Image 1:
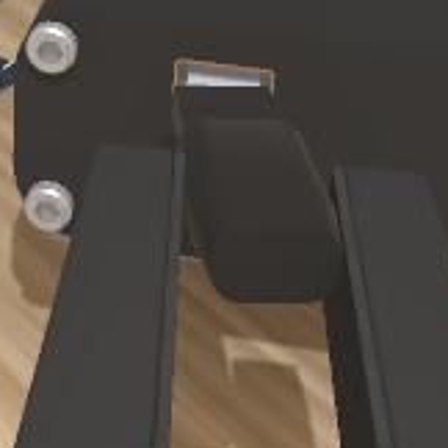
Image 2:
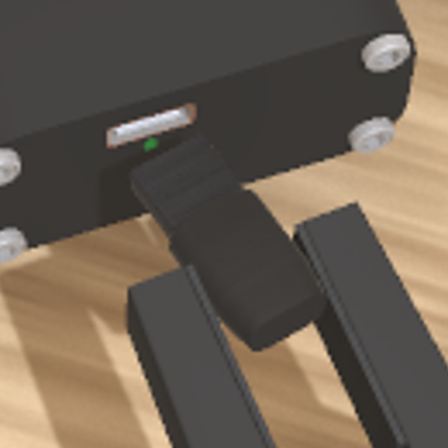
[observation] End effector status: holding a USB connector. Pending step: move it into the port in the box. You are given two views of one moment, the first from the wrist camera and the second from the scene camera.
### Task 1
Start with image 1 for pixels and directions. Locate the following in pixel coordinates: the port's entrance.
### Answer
(223, 83)
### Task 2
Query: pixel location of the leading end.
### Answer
(220, 101)
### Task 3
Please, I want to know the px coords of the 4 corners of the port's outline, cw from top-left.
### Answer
(177, 61), (272, 72), (269, 106), (175, 93)
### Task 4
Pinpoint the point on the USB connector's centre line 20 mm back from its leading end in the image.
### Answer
(252, 194)
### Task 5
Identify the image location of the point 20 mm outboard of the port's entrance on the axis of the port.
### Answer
(211, 180)
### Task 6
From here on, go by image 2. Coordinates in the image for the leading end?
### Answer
(165, 159)
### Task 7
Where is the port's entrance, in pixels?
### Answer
(150, 125)
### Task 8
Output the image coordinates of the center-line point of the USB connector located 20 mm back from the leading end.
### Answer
(242, 261)
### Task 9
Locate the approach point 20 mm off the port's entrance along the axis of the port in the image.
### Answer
(196, 245)
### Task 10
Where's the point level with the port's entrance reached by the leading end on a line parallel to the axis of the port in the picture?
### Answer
(150, 120)
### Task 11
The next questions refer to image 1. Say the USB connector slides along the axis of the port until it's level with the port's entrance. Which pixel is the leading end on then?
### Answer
(224, 73)
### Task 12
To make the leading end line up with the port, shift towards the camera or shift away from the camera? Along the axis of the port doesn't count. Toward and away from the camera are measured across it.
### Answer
Away
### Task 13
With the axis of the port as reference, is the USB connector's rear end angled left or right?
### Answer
Right
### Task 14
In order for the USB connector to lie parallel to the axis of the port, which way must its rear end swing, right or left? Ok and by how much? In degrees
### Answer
13° left
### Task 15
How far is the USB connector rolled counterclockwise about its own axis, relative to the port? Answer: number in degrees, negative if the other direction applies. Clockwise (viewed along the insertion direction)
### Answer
0
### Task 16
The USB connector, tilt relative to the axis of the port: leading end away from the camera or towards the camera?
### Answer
Away
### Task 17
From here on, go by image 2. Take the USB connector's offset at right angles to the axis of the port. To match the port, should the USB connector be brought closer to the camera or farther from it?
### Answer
Farther
